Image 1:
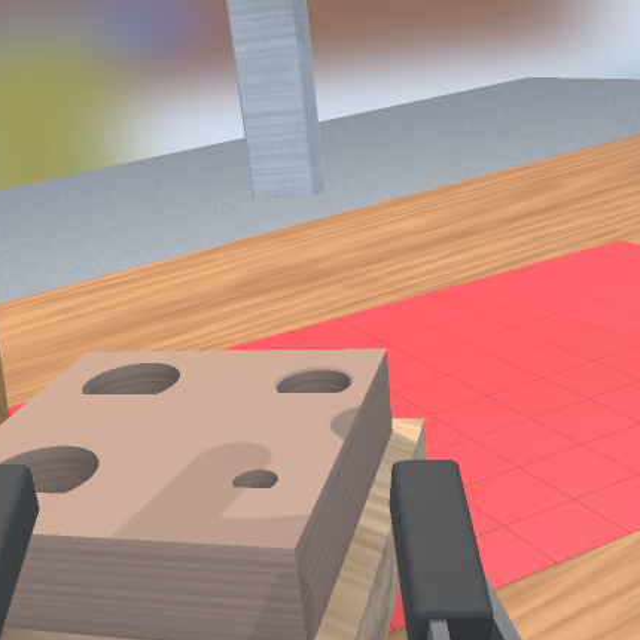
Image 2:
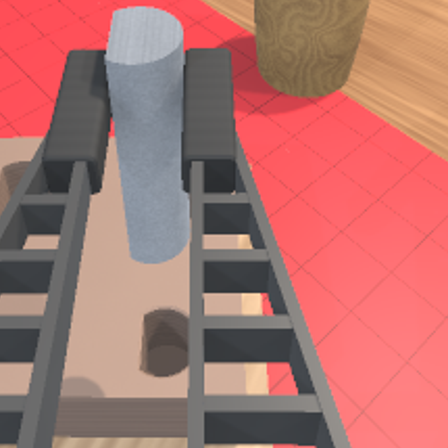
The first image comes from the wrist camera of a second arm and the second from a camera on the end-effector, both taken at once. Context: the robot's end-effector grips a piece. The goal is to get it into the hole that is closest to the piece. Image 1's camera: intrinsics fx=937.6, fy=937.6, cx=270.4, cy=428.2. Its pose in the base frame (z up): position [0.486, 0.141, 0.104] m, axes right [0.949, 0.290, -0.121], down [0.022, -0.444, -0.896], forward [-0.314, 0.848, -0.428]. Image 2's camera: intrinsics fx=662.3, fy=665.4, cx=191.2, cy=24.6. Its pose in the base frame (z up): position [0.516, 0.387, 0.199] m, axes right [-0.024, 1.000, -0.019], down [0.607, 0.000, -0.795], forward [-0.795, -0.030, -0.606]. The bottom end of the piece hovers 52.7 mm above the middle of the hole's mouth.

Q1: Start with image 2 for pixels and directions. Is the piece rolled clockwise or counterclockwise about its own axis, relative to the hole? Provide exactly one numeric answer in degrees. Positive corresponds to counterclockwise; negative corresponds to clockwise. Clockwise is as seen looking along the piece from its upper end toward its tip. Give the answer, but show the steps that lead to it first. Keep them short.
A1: Across its tip, its midline runs from (125, 231) to (182, 231)
Matched to the hole, that would run from (125, 231) to (182, 231)
So it's rolled about 0°
Answer: 0
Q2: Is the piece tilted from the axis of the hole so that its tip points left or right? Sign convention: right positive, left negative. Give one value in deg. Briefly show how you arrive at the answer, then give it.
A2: Tip at (153, 231)
50 mm back along its center line: (140, 85)
If it were straight, that would be at (141, 86)
The difference has a component of 0.3 px left
At about 4.77 px/mm, that's 0.3 / 4.77 = 0.1 mm
Its upper end leans asin(0.1 / 50) = 0° that way
Answer: 0
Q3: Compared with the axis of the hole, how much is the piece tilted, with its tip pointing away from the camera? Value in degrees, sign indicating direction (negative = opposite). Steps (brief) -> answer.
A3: Tip at (153, 231)
50 mm back along its center line: (140, 85)
If it were straight, that would be at (141, 86)
The difference has a component of 1.0 px away from the camera
At about 3.22 px/mm, that's 1.0 / 3.22 = 0.3 mm
Its upper end leans asin(0.3 / 50) = 0° that way
Answer: 0
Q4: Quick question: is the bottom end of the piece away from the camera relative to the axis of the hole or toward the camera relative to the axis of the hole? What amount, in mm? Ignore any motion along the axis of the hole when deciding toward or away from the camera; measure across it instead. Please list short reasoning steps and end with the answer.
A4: Image 2: tip at (153, 231), hole at (163, 340)
Image 1: tip at (289, 193), hole at (313, 382)
Let g be the gap along the axis, d the offset away from image 2's camera, and s the offset to the right in image 2
s ≈ 0.1 mm
In image 2 it looks 25.2 mm out along the axis: 0.46 g + 0.89 d = 25.2
In image 1 it looks 48.7 mm out along the axis: 0.92 g + 0.06 d + 0.38 s = 48.7
Solving: g = 52.8 mm, d = 1.0 mm
Answer: Away, 1.0 mm
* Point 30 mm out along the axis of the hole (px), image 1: (302, 278)
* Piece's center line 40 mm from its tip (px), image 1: (269, 24)
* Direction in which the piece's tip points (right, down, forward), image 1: [0.13, 0.89, 0.43]
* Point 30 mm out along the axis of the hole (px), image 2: (158, 284)
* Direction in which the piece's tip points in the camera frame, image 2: [0.02, 0.80, 0.60]
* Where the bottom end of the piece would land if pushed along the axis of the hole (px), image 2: (163, 337)
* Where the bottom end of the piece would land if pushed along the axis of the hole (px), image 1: (310, 382)
